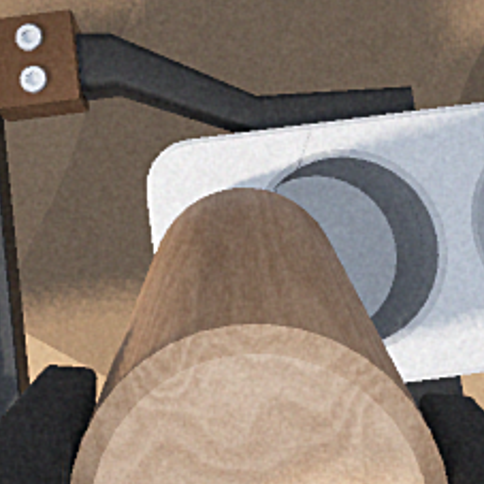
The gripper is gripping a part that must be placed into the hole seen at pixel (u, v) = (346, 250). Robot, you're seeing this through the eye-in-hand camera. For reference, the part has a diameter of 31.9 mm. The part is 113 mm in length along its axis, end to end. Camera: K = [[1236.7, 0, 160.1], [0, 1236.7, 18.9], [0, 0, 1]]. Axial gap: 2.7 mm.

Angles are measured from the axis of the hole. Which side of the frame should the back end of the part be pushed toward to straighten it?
Right
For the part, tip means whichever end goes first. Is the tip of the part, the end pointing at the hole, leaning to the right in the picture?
Yes
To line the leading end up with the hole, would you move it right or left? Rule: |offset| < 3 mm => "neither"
Right
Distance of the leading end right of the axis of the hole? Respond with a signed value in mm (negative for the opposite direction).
-18.0
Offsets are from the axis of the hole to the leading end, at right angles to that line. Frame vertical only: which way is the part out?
Toward the bottom
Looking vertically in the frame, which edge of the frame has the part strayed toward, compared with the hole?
The bottom edge
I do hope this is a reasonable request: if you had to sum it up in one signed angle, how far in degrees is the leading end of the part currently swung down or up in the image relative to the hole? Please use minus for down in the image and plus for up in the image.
+10°
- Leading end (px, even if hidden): (244, 278)
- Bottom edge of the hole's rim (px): (349, 346)
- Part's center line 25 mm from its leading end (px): (246, 308)
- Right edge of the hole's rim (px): (440, 250)
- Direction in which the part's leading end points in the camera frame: [0.06, 0.03, 1.00]
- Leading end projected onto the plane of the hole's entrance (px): (243, 278)
